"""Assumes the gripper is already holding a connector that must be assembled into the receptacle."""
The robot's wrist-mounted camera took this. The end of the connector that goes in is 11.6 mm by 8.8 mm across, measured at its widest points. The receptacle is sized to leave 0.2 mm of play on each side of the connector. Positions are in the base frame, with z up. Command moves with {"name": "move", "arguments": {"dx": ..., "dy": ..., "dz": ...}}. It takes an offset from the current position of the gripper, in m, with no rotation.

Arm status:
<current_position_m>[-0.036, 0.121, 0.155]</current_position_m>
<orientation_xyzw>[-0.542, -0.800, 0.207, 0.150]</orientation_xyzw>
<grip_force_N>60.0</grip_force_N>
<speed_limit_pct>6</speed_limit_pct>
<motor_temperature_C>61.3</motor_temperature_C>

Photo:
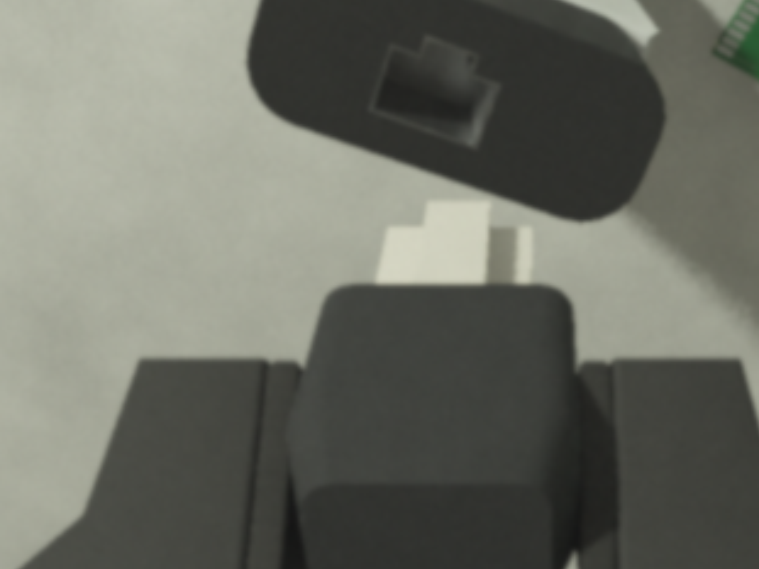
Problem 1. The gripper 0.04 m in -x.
{"name": "move", "arguments": {"dx": -0.040, "dy": 0.000, "dz": 0.000}}
